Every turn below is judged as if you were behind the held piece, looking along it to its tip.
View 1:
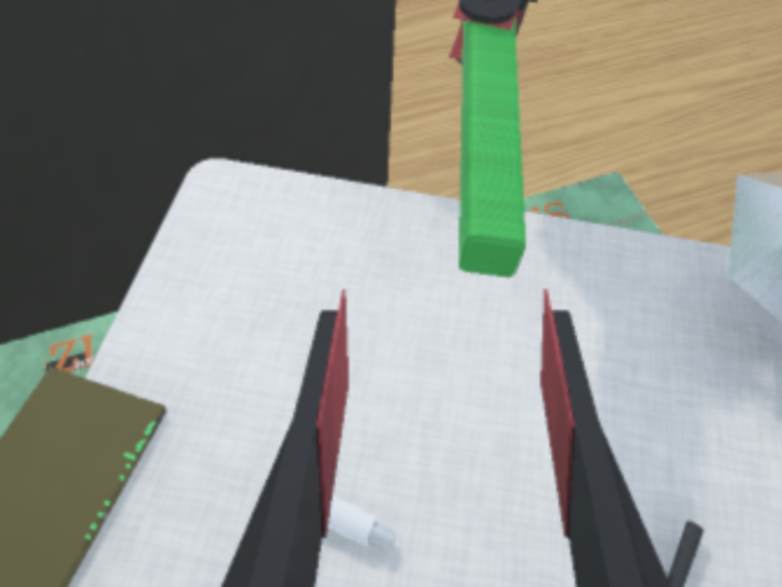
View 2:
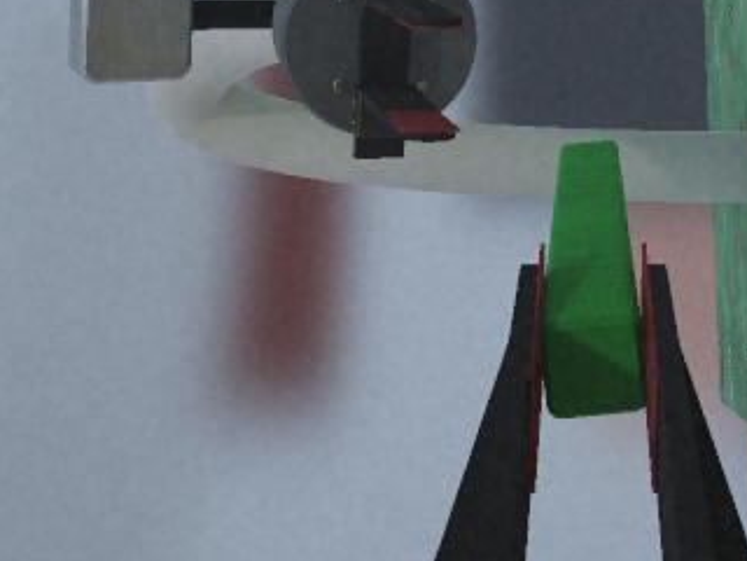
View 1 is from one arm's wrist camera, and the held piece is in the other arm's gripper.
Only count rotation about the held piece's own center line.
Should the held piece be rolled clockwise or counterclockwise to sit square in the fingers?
clockwise
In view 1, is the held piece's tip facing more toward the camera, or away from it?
toward
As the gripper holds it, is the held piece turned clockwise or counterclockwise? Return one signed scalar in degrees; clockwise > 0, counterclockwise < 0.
-6
